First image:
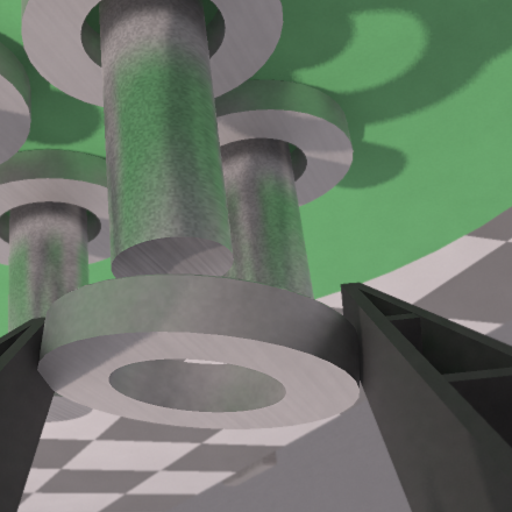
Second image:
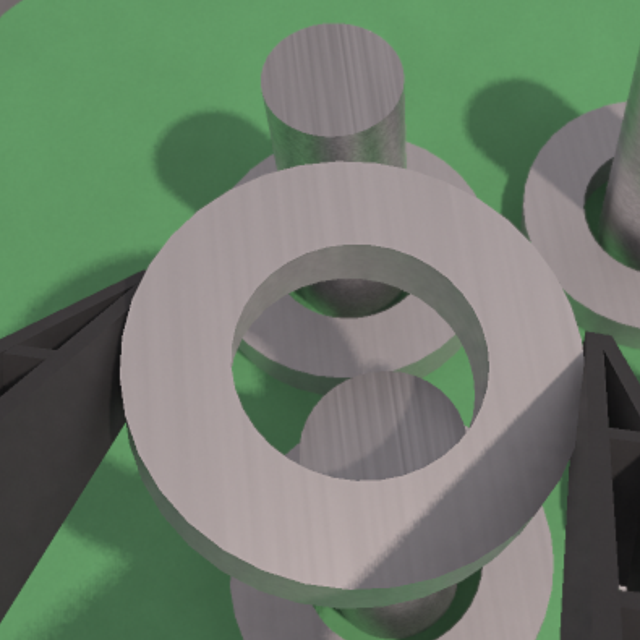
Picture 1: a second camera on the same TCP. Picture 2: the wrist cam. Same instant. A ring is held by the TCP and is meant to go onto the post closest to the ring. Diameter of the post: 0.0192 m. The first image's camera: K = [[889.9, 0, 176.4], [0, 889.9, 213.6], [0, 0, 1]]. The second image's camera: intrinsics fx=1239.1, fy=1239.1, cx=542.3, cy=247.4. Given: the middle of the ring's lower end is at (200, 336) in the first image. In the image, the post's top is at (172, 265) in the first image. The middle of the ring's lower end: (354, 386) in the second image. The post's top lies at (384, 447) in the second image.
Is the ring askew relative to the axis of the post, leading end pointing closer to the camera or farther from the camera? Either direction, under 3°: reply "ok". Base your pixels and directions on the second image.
ok

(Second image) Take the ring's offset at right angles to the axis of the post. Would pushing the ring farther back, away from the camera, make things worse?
Yes

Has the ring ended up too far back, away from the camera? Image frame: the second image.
Yes

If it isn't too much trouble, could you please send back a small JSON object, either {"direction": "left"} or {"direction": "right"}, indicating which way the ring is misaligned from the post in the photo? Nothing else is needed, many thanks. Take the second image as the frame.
{"direction": "left"}

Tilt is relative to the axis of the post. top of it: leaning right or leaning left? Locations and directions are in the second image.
right

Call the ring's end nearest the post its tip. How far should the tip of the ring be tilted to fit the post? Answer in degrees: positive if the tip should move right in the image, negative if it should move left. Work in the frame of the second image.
+9°
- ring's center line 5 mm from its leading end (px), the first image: (198, 368)
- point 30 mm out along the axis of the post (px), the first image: (188, 457)
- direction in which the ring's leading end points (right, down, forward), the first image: [0.08, -0.88, 0.46]
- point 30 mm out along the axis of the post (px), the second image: (374, 333)
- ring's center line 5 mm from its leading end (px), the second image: (360, 368)
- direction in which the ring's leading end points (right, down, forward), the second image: [-0.24, 0.48, 0.85]
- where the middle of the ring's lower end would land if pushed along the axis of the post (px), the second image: (359, 426)
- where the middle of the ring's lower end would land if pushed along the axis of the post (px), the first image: (194, 268)
